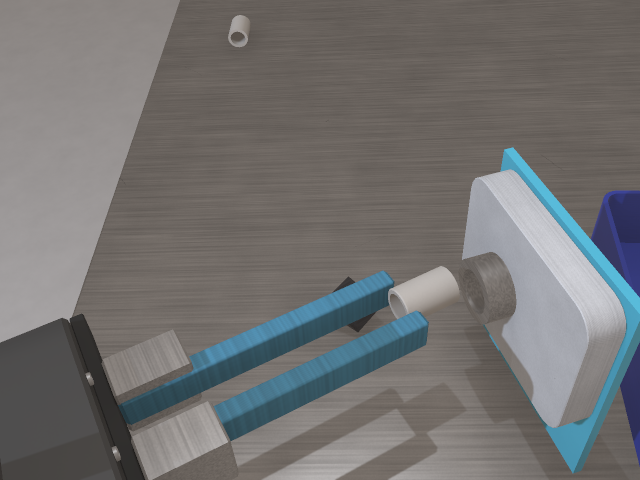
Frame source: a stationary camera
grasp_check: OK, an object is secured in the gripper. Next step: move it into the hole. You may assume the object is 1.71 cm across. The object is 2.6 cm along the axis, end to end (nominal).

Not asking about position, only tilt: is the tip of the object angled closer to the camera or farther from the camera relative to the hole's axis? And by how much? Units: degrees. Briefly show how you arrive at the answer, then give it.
Tip at [447, 284]
20 mm back along its center line: [409, 302]
If it were straight, that would be at [404, 296]
The difference has a component of 1.6 px closer to the camera
At about 0.62 px/mm, that's 1.6 / 0.62 = 2.6 mm
Its rear end leans asin(2.6 / 20) = 7° that way, so its tip points farther from the camera
Answer: Farther, 7 degrees
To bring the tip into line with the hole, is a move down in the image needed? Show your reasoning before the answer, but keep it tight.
Tip at [447, 284], hole at [473, 291]
Gap along the axis ≈ 10.8 mm
Pushed straight in, it lands at [470, 277]
Its miss has a component of 14.1 px up in the image
Scale that way ≈ 2.3 px/mm
Offset = 14.1 / 2.3 = 6.1 mm
Answer: Yes
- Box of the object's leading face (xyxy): [436, 266, 459, 302]
